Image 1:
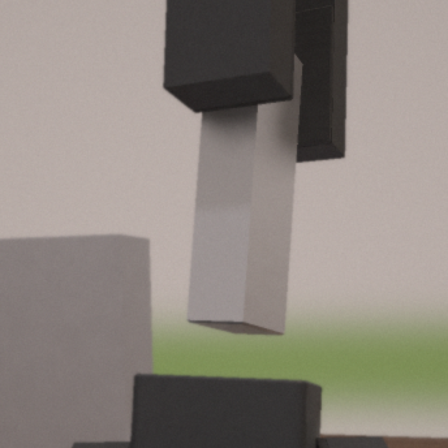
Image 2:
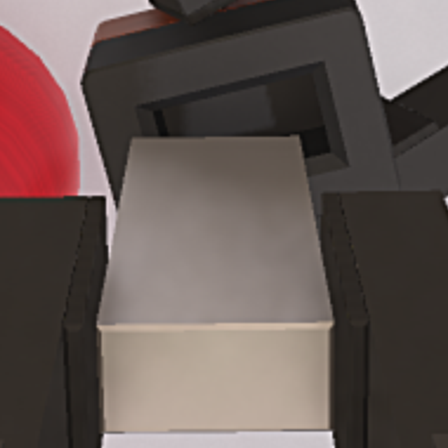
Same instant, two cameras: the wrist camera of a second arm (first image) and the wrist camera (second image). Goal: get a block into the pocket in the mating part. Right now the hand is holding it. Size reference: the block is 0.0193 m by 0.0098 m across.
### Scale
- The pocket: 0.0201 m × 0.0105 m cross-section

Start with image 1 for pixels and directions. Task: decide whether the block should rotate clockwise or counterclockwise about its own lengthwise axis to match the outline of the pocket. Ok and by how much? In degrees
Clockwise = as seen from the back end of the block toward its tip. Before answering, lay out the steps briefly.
Across its tip, its midline runs from (211, 328) to (265, 330)
Matched to the pocket, that would run from (209, 327) to (266, 331)
So it's rolled about 13° clockwise
Final answer: counterclockwise, 13 degrees
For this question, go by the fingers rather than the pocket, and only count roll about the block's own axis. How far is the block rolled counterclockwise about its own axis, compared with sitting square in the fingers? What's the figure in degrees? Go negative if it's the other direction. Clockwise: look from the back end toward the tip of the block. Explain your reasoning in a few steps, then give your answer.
Across its tip, its midline runs from (211, 328) to (265, 330)
Square in the fingers, that would run from (211, 328) to (265, 330)
So it's rolled about 0°
Final answer: 0
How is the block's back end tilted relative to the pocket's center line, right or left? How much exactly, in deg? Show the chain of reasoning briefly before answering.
Tip at (238, 329)
30 mm back along its center line: (250, 154)
If it were straight, that would be at (245, 154)
The difference has a component of 4.7 px right
At about 5.86 px/mm, that's 4.7 / 5.86 = 0.8 mm
Its back end leans asin(0.8 / 30) = 2° that way, so its tip points left
Final answer: right, 2 degrees
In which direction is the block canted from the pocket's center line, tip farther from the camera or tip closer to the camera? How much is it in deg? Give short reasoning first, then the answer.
Tip at (238, 329)
30 mm back along its center line: (250, 154)
If it were straight, that would be at (245, 154)
The difference has a component of 0.3 px closer to the camera
At about 1.83 px/mm, that's 0.3 / 1.83 = 0.2 mm
Its back end leans asin(0.2 / 30) = 0° that way
Final answer: 0 degrees
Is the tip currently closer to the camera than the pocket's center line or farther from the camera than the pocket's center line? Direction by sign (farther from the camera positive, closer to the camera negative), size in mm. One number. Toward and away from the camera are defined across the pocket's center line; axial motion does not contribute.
3.7
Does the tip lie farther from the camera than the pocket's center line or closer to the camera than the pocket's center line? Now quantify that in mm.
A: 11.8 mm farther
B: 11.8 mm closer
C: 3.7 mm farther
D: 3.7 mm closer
C
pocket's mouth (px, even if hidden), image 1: (237, 380)
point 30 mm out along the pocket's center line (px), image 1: (245, 198)
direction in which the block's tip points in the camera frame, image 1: [-0.07, 1.00, -0.06]
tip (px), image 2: (216, 176)
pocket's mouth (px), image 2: (242, 136)
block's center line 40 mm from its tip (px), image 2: (216, 327)
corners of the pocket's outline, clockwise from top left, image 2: (151, 116), (313, 77), (332, 157), (173, 194)
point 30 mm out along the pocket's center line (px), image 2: (249, 235)
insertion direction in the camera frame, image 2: [0.01, -0.26, 0.97]
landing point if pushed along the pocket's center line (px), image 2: (215, 150)
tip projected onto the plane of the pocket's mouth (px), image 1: (235, 380)
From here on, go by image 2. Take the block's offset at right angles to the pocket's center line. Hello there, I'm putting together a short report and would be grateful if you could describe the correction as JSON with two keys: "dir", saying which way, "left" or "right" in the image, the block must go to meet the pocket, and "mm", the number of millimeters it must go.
{"dir": "right", "mm": 3.3}
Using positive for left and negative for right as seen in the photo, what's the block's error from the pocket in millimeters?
+3.3 mm
